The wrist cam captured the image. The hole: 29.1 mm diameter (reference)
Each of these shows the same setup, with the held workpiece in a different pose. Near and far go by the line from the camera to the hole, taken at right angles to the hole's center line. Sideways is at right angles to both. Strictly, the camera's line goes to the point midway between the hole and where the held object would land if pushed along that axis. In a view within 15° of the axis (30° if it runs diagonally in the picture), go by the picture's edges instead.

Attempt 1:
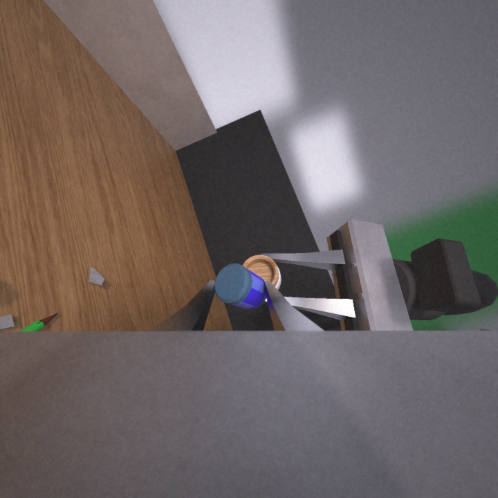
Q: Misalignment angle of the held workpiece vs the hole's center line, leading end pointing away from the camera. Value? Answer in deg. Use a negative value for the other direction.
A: -9
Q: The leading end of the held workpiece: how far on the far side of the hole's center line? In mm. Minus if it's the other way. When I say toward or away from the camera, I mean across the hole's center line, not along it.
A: -20.3

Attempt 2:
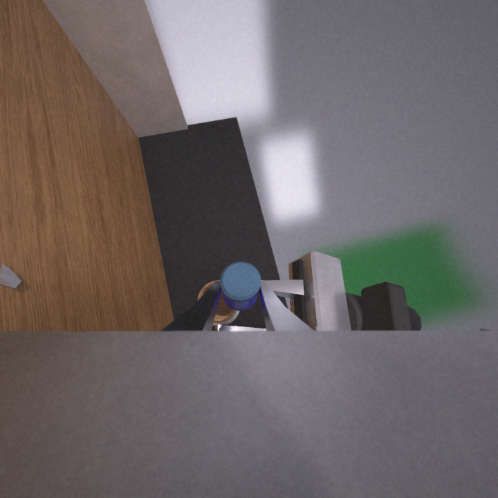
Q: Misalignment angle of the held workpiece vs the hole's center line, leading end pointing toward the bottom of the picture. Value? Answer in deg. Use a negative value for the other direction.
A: 2
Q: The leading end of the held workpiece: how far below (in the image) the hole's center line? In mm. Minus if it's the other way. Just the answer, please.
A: -1.1

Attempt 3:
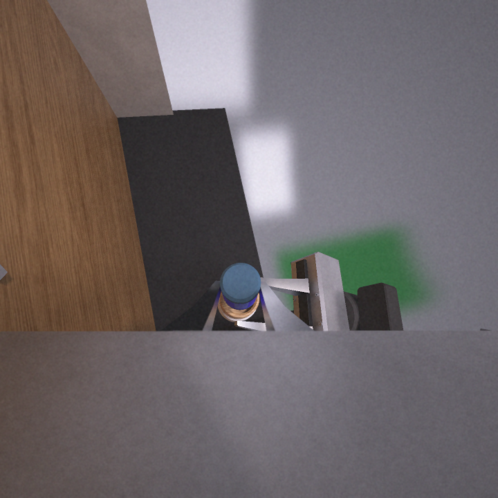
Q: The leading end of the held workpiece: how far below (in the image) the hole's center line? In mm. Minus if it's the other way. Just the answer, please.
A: 1.3

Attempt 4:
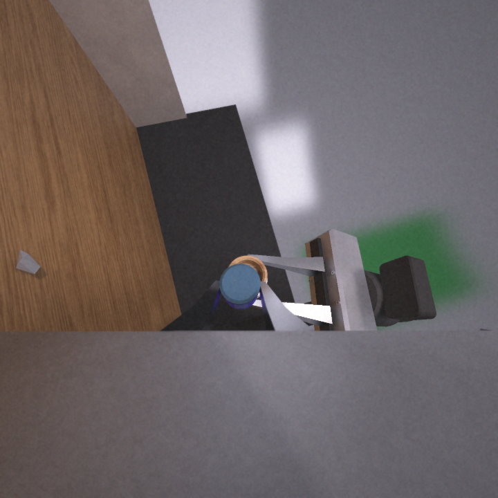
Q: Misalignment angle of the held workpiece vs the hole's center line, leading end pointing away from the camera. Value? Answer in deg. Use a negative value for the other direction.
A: 2
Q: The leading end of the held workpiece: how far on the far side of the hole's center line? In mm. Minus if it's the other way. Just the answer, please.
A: -18.4
